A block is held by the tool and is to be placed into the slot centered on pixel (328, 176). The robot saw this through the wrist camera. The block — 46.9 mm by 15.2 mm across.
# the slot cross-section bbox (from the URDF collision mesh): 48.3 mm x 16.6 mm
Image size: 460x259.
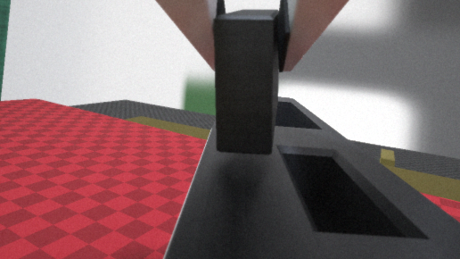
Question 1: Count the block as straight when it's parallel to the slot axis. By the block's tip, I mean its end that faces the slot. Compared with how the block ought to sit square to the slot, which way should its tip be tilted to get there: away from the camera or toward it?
Toward it
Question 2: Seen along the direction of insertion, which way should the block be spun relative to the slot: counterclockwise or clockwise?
It should be spun counterclockwise.
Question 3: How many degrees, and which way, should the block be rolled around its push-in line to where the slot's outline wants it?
9° counterclockwise.
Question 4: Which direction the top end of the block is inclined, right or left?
It is inclined to the left.
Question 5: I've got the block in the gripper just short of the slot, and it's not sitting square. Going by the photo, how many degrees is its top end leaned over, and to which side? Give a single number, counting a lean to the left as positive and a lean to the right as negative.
4°
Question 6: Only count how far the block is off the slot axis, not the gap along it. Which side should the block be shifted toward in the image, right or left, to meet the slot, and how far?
Right, 23.1 mm
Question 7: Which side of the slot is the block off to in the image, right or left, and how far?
Left, 23.1 mm
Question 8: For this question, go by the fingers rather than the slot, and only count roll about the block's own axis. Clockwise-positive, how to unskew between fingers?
-7°
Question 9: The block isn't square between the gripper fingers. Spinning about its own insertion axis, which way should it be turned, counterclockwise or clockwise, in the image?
counterclockwise
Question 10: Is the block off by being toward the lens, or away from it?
Away from the lens, 25.0 mm.
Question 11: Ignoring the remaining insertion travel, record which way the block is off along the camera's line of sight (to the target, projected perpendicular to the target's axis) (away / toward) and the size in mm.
Away, 25.0 mm
